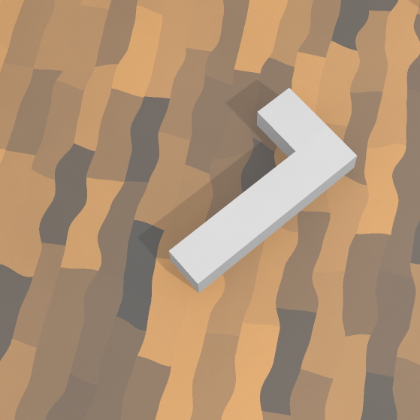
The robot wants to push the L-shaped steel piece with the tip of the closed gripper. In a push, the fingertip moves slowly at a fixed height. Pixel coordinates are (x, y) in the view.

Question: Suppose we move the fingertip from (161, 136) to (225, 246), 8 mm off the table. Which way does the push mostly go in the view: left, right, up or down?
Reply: down

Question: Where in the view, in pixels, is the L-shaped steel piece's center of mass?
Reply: (270, 189)

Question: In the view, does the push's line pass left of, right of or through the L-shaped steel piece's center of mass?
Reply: Left of it

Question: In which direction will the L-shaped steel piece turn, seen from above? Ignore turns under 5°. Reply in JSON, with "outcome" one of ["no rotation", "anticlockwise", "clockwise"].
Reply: {"outcome": "anticlockwise"}
